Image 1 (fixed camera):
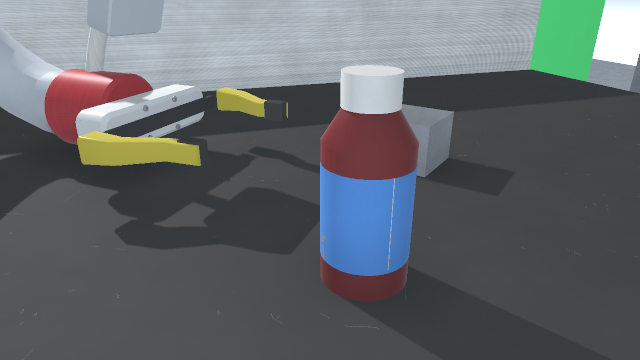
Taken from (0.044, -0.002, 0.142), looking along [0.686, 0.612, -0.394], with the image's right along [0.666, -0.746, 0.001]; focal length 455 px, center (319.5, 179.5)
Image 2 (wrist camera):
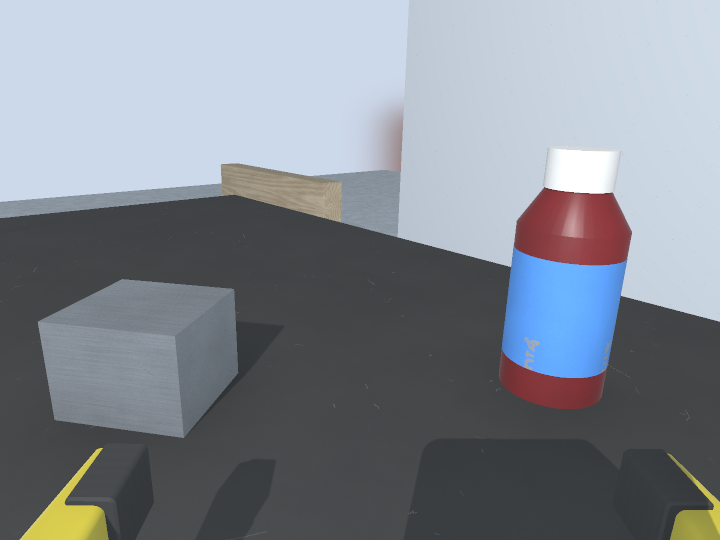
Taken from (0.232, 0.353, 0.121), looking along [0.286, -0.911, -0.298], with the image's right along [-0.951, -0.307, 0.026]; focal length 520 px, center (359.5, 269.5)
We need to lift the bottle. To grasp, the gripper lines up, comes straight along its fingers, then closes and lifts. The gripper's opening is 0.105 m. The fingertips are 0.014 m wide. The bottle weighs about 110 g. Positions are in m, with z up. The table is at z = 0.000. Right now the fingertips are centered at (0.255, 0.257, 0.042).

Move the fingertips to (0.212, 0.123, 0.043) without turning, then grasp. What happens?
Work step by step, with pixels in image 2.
Open fingertips: (440, 299) and (678, 303)
Their height above the table: 0.043 m
Way in: clear.
The fingers overlap it by 0.017 m from their tips.
Width at the pads: 0.043 m
Once gripped, the pads press on it about 20° from head-on.
Weight: about 110 g
Center of mass: (562, 289)
The pads can hold that.
Answer: It's held firmly, and lifts cleanly.

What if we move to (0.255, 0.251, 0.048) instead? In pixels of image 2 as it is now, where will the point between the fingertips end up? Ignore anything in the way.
(394, 437)

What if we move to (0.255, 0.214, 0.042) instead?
(424, 385)

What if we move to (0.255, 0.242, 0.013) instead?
(397, 528)

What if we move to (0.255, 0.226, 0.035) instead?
(414, 427)

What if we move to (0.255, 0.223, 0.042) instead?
(417, 400)

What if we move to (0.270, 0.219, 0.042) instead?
(371, 384)
